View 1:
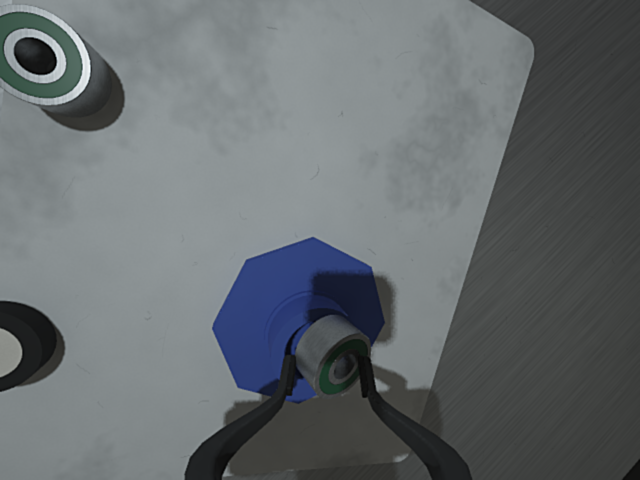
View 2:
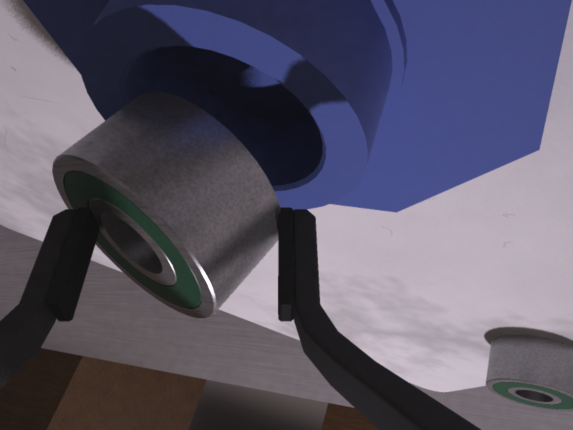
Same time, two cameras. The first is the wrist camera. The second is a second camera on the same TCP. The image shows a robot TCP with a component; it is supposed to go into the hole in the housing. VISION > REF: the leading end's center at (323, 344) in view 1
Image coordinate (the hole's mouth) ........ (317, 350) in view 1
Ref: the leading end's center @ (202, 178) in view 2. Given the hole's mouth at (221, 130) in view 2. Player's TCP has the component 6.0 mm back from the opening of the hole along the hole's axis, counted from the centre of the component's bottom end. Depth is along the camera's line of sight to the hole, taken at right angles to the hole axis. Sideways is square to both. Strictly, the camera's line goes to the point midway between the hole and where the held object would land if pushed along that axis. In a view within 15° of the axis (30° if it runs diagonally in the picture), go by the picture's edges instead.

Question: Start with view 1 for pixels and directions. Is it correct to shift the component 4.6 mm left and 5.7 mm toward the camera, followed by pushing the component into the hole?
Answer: No. That move goes the wrong way. Swing the component's rear end 13.5 degrees left and 14.8 degrees toward the camera, pivoting on its leading end. Shift the component 4.6 mm left and 5.7 mm away from the camera. Then push it straight in.
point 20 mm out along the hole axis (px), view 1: (328, 375)
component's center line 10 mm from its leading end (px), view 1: (335, 357)
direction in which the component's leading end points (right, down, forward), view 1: [-0.56, -0.29, 0.78]
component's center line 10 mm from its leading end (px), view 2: (163, 214)
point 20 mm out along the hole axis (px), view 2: (174, 232)
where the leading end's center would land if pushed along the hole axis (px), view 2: (215, 150)
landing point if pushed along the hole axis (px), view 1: (320, 338)

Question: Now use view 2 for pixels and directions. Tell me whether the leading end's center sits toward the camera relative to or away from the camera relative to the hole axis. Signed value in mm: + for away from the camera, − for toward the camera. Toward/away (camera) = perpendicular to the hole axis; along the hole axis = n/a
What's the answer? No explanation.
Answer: 7.3

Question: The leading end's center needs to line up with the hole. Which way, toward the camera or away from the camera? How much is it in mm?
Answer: toward, 7.3 mm

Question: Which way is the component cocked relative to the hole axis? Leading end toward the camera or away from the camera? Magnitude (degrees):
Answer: away, 1.5 degrees

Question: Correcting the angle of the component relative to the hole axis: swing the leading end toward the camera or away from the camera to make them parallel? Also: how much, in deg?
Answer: toward, 1.5 degrees
